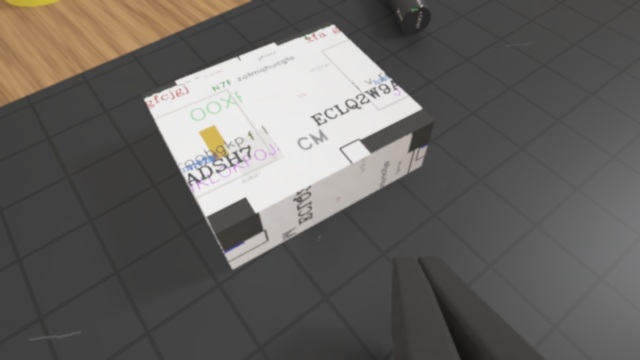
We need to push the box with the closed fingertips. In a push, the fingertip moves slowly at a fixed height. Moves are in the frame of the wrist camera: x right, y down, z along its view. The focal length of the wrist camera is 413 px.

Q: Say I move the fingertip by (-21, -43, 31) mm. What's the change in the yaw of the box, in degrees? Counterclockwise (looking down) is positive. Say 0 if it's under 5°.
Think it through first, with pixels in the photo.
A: The push goes from (415, 291) to (339, 151).
In the photo, it goes mostly up.
The center of mass is at (286, 131). Projected to the push's height, it's at (285, 121).
The push's line passes right of the center of mass.
Pushing up, right of the center of mass, turns it counterclockwise.
Answer: 8

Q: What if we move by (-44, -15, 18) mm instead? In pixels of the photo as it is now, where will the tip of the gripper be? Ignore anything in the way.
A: (274, 234)
